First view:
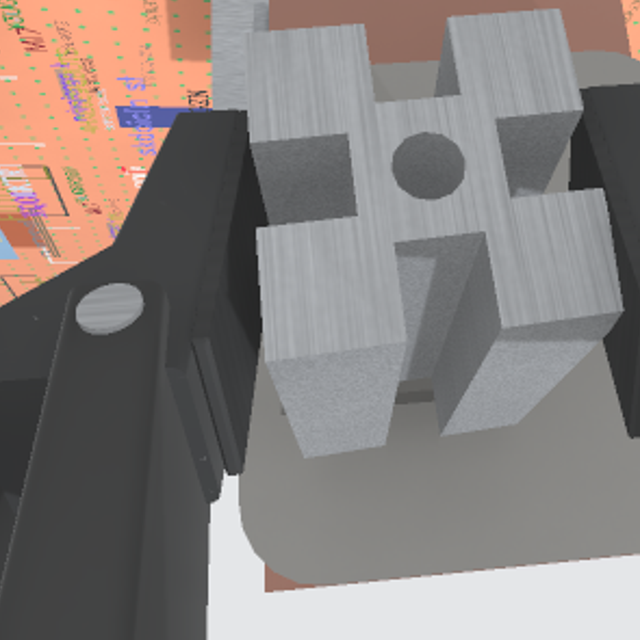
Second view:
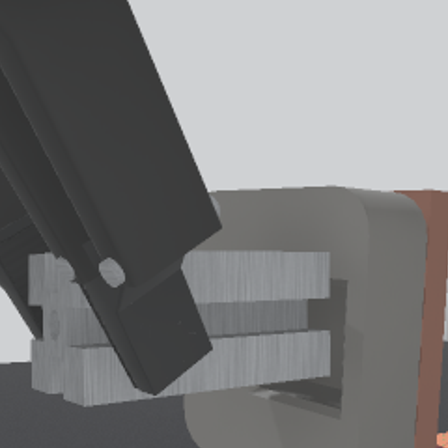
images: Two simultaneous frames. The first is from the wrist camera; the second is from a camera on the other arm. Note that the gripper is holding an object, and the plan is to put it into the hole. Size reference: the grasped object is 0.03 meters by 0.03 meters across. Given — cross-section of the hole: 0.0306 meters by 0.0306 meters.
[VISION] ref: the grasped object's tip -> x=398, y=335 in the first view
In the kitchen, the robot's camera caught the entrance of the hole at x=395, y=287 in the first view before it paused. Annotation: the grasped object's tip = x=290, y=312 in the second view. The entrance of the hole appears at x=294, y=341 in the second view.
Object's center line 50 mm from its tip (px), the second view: x=113, y=321
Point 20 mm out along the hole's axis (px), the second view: x=236, y=347
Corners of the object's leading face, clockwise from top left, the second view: x=255, y=256, x=329, y=251, x=330, y=375, x=257, y=364
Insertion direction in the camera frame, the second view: [0.76, -0.05, 0.65]

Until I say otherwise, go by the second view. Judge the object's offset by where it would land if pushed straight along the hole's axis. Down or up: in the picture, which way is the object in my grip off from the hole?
up

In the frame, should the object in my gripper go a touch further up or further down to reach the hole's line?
down

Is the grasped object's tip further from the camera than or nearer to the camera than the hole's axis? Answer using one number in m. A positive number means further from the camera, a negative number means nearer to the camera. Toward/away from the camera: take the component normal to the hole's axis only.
-0.0012

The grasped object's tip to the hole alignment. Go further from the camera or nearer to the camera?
Further

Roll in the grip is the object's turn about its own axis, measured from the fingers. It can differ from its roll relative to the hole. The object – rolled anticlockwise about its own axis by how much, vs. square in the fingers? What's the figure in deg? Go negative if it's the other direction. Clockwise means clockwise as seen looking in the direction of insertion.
+4
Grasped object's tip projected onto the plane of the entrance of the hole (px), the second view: x=295, y=311
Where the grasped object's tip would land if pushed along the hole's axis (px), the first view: x=399, y=338
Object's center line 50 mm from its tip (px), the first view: x=419, y=218

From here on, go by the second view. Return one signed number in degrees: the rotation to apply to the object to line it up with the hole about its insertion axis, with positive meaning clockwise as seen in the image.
4

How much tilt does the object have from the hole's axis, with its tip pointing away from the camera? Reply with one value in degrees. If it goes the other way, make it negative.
-5

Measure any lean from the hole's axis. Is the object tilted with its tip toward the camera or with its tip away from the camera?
It's tilted 5° with its tip toward the camera.
